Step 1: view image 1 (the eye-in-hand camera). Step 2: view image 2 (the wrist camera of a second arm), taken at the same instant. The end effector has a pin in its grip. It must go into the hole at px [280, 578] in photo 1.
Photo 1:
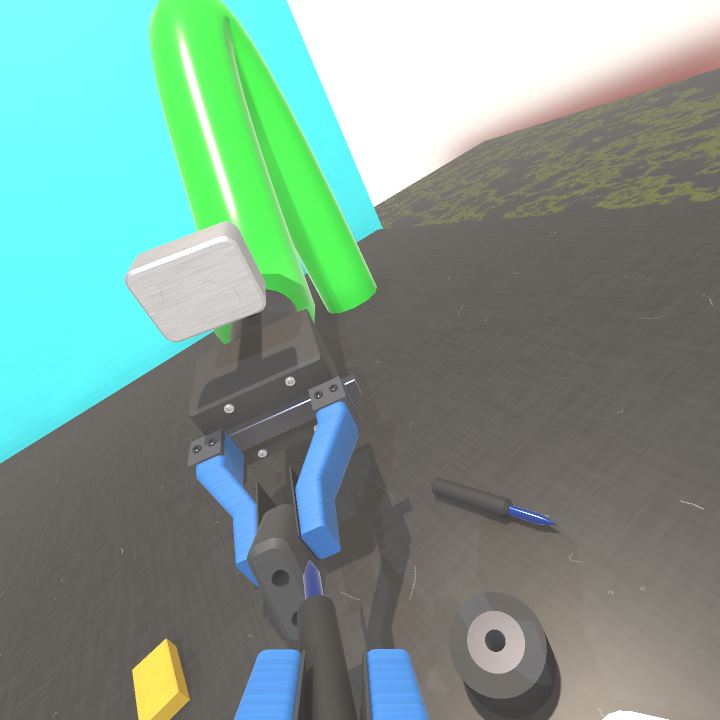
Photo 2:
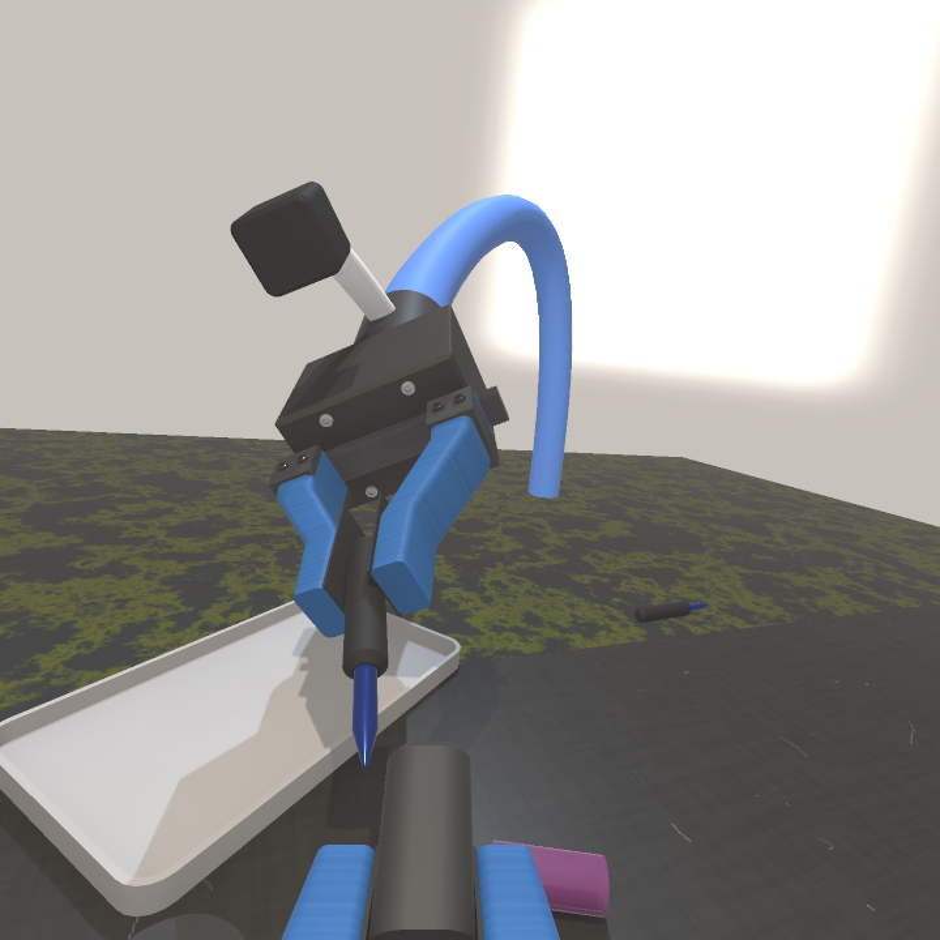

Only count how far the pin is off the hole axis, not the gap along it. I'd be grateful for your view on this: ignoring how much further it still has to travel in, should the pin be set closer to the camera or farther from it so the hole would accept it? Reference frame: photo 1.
farther
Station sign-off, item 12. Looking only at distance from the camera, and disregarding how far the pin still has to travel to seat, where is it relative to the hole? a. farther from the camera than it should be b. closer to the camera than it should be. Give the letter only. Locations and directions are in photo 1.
b
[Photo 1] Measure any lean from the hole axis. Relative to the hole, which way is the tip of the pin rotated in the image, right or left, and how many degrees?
Left, 9 degrees
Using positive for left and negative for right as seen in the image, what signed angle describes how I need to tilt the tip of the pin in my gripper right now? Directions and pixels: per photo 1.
-9°
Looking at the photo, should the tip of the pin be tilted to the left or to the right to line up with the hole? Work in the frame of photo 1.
To the right.
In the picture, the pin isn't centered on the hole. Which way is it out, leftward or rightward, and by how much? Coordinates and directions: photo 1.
Rightward, 8.2 mm
